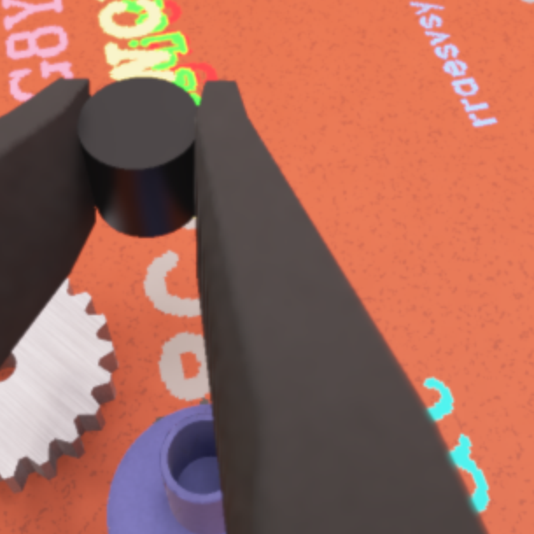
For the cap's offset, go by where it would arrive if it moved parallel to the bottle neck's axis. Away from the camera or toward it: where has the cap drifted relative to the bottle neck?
Away from it

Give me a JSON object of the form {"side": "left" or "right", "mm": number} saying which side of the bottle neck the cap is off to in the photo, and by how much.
{"side": "left", "mm": 1}

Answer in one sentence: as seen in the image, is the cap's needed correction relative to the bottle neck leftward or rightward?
Its needed correction is rightward.
